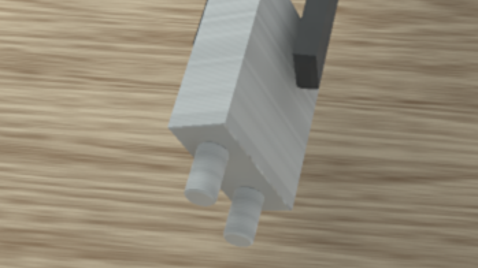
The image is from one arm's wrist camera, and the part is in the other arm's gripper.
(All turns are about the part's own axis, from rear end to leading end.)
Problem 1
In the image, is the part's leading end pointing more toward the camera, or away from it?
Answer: Toward

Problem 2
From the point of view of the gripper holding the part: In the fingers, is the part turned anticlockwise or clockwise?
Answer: Clockwise

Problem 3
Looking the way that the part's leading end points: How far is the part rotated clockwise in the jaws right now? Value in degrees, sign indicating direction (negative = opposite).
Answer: 18

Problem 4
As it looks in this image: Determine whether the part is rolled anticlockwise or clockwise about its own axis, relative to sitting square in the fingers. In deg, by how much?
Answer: Anticlockwise, 18 degrees
